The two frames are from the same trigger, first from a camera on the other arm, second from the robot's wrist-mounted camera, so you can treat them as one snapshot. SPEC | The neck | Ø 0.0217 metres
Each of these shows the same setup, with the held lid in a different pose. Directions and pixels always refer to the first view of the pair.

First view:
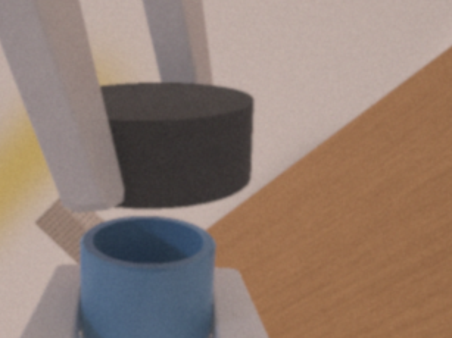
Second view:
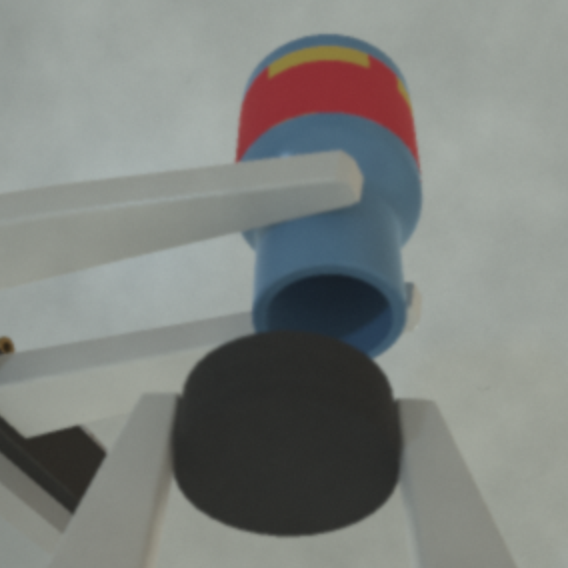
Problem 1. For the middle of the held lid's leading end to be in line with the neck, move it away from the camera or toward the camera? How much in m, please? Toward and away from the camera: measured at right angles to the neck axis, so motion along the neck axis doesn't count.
away, 0.006 m
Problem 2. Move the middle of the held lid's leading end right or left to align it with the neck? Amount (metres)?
0.000 m
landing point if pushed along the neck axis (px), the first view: (150,256)
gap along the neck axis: 0.013 m

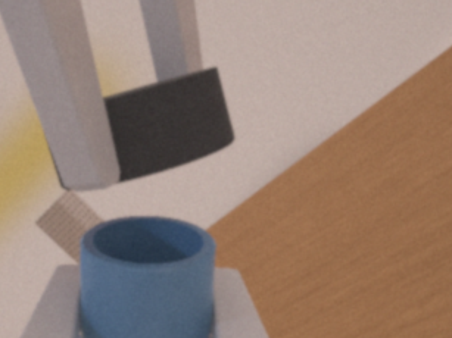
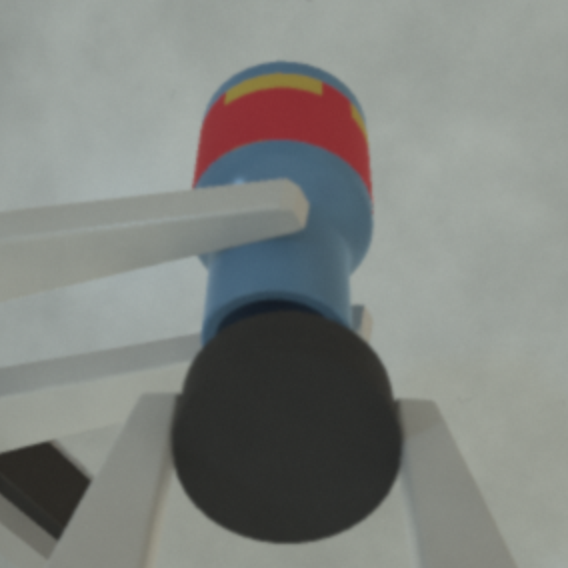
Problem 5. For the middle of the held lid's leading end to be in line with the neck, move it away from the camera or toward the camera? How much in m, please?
toward, 0.002 m
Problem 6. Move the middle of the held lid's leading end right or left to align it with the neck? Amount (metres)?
0.000 m
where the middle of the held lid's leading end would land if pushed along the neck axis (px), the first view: (146,234)
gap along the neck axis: 0.012 m
